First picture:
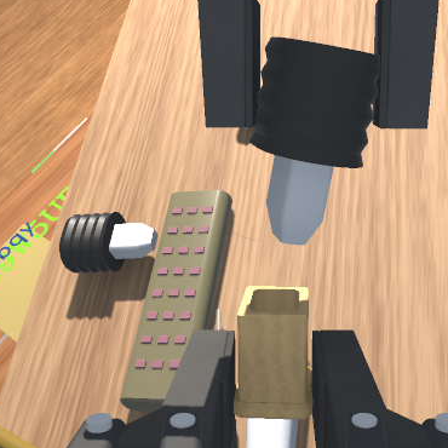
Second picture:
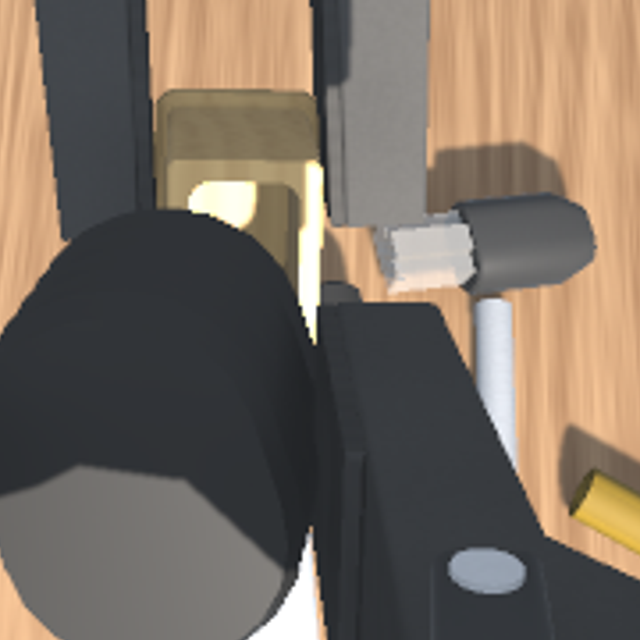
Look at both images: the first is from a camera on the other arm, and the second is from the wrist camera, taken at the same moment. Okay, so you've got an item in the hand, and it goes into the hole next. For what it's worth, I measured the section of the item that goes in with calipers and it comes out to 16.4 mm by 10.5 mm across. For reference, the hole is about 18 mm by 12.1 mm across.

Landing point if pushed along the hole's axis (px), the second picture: x=212, y=245
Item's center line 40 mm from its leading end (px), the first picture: x=320, y=72
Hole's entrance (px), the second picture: x=243, y=262
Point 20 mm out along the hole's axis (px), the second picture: x=251, y=330
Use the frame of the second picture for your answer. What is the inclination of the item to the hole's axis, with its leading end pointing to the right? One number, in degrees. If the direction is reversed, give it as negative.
10
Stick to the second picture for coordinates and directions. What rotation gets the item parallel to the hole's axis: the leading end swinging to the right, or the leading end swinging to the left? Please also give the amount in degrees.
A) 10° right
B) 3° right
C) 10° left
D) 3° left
C
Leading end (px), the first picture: x=288, y=238
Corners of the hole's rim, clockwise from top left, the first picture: x=254, y=288, x=300, y=289, x=298, y=312, x=247, y=311
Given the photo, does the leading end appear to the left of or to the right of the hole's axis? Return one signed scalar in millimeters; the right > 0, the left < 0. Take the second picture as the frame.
-3.1
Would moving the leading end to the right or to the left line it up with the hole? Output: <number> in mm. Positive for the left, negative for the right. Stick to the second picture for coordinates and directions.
-3.1
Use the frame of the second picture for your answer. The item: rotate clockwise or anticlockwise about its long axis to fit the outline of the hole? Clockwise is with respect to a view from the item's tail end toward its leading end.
Clockwise
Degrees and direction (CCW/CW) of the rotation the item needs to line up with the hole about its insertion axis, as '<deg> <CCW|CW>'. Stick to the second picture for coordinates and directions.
19 CW
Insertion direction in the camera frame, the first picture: [0.00, 0.98, 0.21]
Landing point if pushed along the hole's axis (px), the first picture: x=288, y=302
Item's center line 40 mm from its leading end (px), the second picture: x=140, y=463
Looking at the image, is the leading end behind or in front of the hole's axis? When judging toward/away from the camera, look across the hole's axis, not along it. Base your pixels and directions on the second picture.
In front
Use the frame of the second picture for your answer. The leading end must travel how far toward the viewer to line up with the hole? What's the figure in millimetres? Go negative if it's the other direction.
-2.2
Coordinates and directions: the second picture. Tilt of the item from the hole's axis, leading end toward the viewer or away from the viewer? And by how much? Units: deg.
Away, 1°
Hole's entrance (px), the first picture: x=275, y=299
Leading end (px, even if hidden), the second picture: x=216, y=298
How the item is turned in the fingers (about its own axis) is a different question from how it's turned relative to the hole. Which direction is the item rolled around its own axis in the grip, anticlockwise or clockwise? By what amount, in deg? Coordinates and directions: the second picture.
Anticlockwise, 19°
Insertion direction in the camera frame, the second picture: [0.01, -0.19, 0.98]
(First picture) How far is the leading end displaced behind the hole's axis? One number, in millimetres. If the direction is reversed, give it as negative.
-2.1
